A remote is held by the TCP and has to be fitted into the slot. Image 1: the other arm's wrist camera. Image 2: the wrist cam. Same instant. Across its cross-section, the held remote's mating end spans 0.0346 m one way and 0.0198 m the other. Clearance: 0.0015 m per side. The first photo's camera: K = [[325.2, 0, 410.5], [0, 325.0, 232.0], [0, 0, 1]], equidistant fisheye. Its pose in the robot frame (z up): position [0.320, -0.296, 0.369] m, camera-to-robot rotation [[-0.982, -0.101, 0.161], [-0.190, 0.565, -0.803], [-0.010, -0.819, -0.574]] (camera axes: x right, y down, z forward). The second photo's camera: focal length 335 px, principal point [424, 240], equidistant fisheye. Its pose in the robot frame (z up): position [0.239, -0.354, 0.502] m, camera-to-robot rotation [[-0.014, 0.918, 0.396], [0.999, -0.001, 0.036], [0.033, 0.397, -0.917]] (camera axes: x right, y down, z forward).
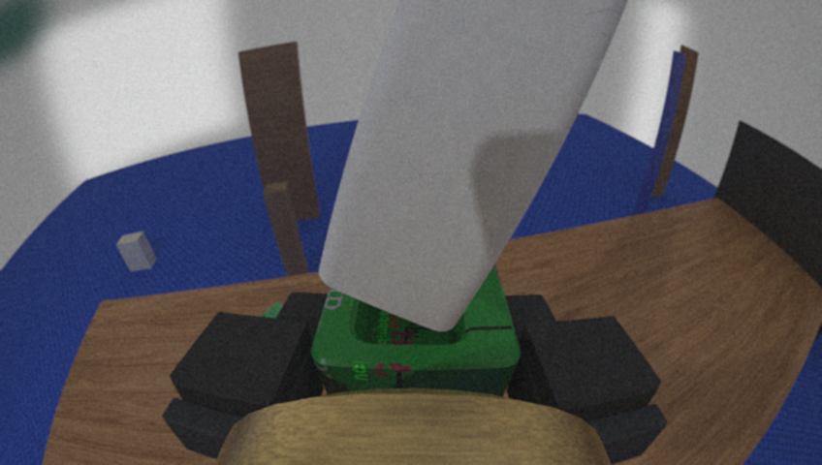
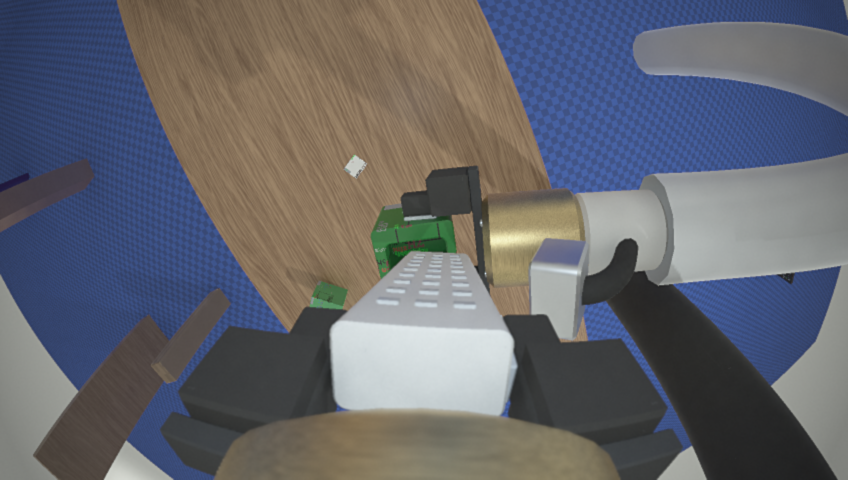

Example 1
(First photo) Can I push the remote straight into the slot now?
Not yet. Swing the remote's tail end 20 degrees left, pivoting on its leading end. Turn it 10 degrees counterclockwise, as seen from its tail end. Shift the remote 1.25 cm away from the camera. Then push it straight in.
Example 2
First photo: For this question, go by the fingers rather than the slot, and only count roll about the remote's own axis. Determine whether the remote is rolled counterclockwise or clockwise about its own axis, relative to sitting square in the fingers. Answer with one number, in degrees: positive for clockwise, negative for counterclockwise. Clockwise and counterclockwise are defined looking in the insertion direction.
0
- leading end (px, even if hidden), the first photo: [407, 244]
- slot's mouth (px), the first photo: [411, 278]
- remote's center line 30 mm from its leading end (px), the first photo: [481, 72]
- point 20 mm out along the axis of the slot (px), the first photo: [410, 201]
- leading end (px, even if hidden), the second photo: [437, 269]
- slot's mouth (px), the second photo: [416, 257]
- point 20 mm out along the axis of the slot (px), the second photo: [415, 273]
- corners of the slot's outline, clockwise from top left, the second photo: [383, 245], [444, 236], [449, 269], [390, 277]
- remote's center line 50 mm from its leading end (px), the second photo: [434, 288]
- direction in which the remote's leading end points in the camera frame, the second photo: [0.07, -0.07, 1.00]
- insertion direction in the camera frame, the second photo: [0.02, -0.40, 0.92]
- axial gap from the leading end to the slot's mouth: 1.82 cm
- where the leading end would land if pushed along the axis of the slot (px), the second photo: [437, 255]
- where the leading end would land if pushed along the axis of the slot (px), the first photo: [408, 317]
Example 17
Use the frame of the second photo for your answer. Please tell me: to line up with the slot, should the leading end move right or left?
left
